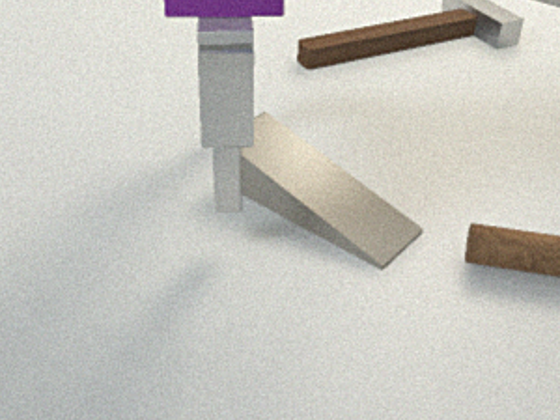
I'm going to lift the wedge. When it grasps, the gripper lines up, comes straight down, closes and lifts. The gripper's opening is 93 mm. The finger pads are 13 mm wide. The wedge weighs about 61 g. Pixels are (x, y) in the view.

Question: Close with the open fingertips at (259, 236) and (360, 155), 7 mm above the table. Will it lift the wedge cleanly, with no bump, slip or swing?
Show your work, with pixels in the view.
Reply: Way in: clear.
The fingers overlap it by 12 mm from their tips.
Width at the pads: 37 mm
Once gripped, the pads press on it head-on.
Weight: about 61 g
Center of mass: (296, 180), 11 mm horizontally from the middle of where it's gripped
The pads can hold that.
Answer: Yes
